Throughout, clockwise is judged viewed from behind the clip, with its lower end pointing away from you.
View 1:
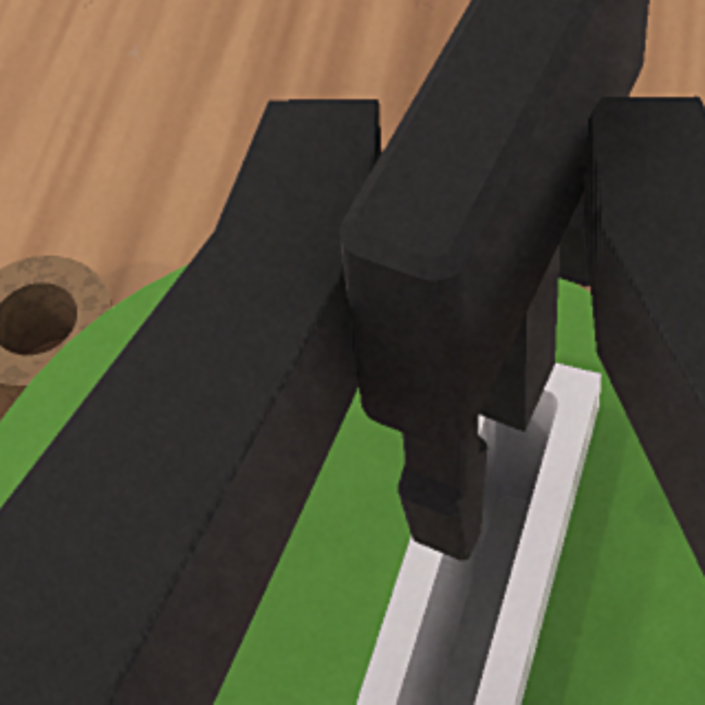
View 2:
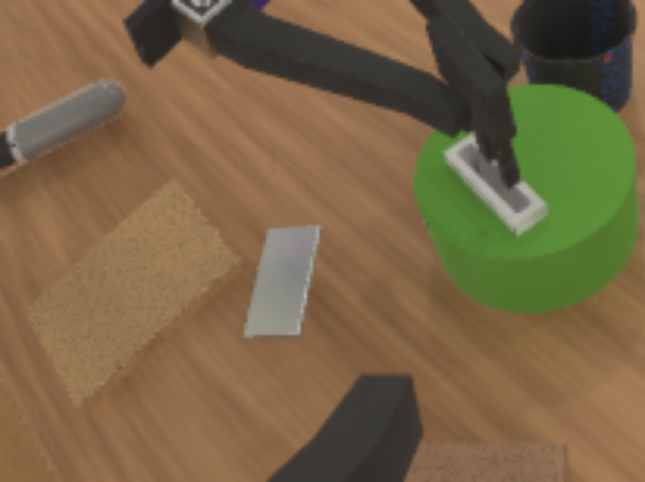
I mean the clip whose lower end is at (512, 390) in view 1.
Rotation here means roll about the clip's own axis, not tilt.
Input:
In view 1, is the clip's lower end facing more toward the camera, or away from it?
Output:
away
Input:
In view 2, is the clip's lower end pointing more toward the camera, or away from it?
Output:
away
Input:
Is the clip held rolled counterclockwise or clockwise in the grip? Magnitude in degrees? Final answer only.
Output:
23.1 degrees clockwise
